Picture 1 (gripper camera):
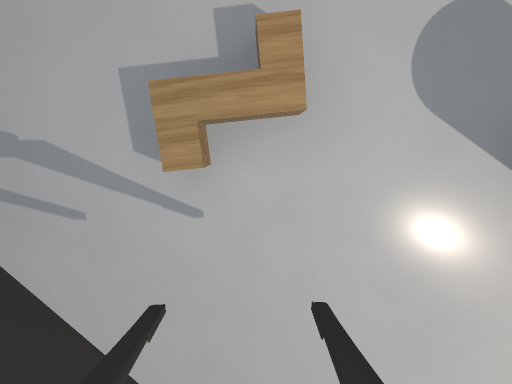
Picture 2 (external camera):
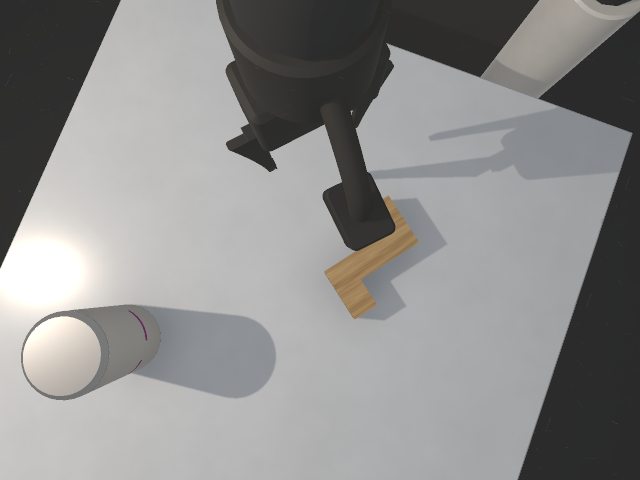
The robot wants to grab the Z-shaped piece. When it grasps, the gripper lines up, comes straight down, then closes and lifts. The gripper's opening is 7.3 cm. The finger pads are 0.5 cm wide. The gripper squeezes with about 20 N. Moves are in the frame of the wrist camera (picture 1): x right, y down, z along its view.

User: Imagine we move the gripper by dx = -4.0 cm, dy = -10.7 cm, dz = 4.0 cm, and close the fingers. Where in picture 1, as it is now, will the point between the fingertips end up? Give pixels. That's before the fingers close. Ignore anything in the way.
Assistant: (181, 117)

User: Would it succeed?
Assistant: No
